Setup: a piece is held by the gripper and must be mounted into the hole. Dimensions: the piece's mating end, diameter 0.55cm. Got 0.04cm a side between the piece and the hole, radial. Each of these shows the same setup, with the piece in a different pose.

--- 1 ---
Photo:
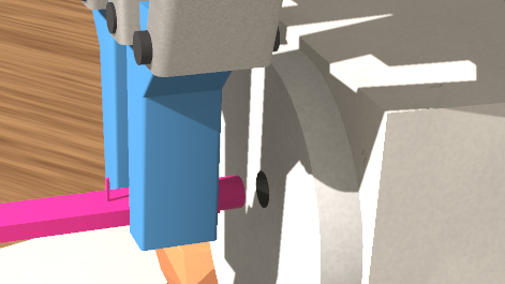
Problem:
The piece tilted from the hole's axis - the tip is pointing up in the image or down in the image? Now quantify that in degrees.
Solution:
up, 1.4 degrees

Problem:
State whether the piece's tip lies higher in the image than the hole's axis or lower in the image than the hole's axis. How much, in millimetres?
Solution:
0 mm

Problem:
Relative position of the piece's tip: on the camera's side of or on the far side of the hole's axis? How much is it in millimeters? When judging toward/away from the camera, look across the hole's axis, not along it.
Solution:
0 mm

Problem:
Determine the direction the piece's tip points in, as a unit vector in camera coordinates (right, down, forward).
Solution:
[0.95, -0.10, 0.29]

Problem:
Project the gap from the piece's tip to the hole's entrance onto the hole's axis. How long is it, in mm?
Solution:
4 mm

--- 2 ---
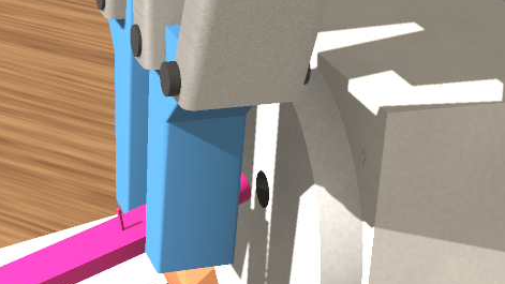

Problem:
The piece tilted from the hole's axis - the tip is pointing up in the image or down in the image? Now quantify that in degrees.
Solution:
up, 16.1 degrees

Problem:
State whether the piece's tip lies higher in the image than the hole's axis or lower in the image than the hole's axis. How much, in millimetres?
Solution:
higher, 1 mm

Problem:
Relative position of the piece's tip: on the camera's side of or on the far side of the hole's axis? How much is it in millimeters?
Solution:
camera's side, 1 mm

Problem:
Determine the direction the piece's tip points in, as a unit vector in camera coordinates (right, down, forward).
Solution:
[0.85, -0.34, 0.41]

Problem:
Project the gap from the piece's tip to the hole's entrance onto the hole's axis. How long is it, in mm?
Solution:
4 mm

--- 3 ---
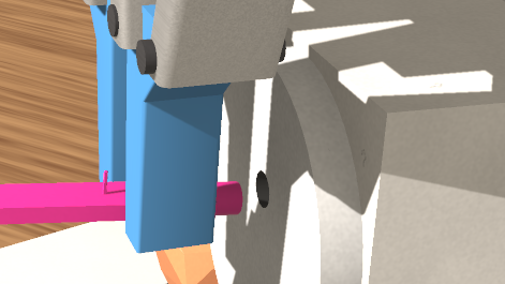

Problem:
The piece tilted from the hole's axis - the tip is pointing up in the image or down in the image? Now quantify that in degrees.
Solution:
down, 4.5 degrees

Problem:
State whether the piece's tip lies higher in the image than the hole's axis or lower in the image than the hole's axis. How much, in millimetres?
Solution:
lower, 1 mm

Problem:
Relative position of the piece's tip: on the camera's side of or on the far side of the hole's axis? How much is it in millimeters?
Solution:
camera's side, 2 mm

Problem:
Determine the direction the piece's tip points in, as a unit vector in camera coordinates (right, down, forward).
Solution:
[0.96, 0.00, 0.28]

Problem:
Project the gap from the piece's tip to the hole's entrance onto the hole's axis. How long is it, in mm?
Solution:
5 mm

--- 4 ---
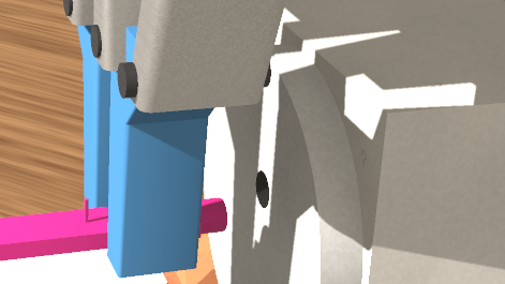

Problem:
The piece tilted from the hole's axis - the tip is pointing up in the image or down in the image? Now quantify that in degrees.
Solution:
0.0 degrees

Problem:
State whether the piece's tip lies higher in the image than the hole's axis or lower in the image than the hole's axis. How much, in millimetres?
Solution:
lower, 3 mm

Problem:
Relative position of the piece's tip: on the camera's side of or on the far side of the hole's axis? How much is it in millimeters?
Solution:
camera's side, 4 mm

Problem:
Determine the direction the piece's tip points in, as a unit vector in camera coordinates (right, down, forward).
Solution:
[0.95, -0.08, 0.30]

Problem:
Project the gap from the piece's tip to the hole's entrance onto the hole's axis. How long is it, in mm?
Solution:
9 mm

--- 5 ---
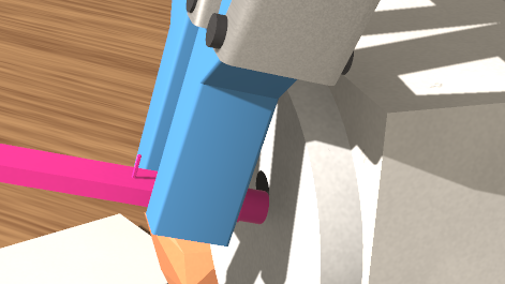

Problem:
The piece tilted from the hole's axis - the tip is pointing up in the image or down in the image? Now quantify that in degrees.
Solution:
down, 15.2 degrees

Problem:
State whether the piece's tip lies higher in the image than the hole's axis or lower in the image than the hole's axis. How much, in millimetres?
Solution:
lower, 3 mm

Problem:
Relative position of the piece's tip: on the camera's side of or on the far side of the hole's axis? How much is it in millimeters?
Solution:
camera's side, 4 mm

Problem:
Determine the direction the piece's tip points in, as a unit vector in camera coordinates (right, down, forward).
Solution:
[0.95, 0.18, 0.26]

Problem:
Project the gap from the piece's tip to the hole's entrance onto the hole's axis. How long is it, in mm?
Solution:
2 mm

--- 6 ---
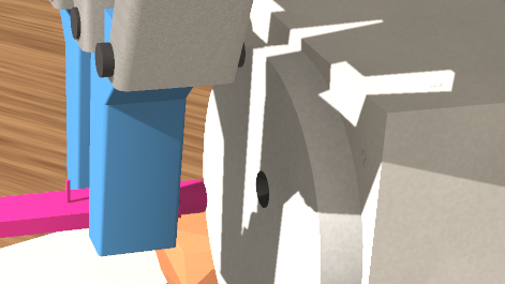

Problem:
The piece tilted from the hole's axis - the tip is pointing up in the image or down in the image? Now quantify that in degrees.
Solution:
0.0 degrees

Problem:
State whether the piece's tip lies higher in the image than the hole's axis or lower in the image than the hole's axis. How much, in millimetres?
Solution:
0 mm

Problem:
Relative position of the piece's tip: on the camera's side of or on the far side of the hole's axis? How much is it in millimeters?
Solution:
0 mm

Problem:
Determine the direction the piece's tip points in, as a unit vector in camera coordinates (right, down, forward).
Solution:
[0.95, -0.08, 0.30]

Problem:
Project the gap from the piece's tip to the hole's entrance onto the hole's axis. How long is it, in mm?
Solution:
10 mm

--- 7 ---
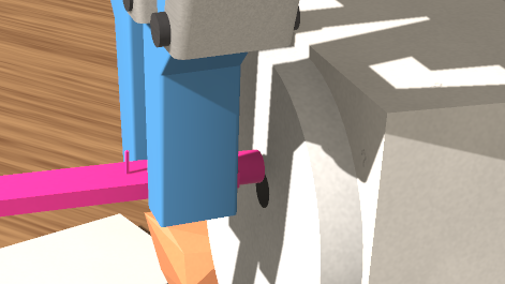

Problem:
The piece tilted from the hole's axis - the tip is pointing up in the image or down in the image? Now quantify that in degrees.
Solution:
up, 0.9 degrees

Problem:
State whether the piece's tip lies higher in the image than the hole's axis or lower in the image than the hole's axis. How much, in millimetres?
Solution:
higher, 4 mm

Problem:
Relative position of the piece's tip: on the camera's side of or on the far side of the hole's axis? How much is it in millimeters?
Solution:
camera's side, 3 mm

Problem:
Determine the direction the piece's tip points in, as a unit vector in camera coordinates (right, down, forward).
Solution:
[0.95, -0.10, 0.29]

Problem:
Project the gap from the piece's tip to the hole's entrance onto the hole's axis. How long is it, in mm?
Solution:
1 mm

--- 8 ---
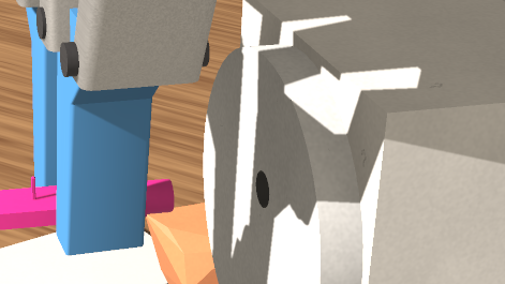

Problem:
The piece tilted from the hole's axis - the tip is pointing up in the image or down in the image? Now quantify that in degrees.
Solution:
down, 1.1 degrees

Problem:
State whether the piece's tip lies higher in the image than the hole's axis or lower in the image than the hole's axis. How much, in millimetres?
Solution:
higher, 1 mm

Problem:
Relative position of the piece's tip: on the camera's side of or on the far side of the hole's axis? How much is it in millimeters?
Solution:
far side, 1 mm

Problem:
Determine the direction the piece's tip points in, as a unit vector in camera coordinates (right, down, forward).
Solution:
[0.97, -0.07, 0.23]

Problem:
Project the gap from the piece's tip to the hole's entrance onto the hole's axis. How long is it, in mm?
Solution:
15 mm
